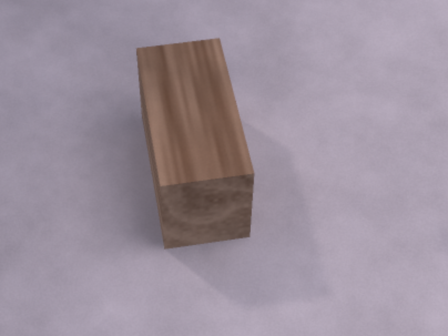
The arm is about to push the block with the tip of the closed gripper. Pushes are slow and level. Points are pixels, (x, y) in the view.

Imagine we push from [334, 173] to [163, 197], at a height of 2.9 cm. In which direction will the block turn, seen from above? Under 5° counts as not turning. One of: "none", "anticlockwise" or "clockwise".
clockwise
